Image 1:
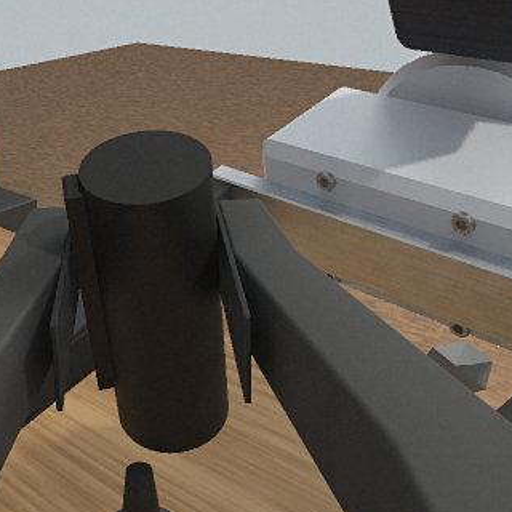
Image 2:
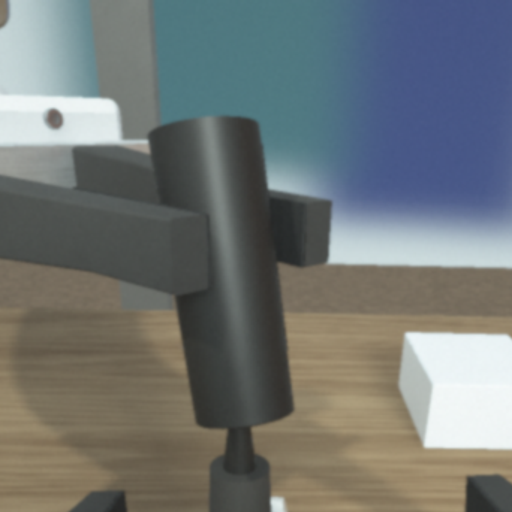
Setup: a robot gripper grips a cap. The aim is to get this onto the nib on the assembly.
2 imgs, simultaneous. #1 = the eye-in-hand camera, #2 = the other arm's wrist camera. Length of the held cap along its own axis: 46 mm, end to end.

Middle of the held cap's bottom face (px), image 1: (173, 408)
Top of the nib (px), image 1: (139, 470)
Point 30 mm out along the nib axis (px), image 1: (130, 288)
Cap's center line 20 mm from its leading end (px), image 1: (162, 314)
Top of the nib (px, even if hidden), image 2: (239, 417)
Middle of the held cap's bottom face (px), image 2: (245, 416)
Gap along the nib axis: 5.1 mm
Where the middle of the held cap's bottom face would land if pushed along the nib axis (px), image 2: (245, 442)
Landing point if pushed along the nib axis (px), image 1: (174, 436)
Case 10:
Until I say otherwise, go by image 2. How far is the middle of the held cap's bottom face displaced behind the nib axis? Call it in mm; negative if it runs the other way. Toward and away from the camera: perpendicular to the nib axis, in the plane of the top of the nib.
-9.8
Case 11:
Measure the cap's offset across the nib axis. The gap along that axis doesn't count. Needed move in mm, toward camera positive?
-9.8 mm
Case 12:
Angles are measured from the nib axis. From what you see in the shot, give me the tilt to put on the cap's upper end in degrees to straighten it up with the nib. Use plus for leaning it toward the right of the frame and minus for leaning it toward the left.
8°
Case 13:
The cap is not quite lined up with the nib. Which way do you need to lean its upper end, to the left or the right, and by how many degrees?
To the right, 8°
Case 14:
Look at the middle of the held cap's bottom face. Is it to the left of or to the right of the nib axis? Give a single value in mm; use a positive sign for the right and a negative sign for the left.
1.2
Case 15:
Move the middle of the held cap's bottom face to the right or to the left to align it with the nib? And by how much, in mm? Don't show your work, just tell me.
Left, 1.2 mm
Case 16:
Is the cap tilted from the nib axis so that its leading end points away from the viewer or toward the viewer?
Toward
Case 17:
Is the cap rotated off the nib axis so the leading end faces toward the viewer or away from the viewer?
Toward
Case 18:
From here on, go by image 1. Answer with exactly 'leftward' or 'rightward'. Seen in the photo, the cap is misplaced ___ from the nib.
rightward
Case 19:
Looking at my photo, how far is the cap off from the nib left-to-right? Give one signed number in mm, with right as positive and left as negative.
+5.7 mm
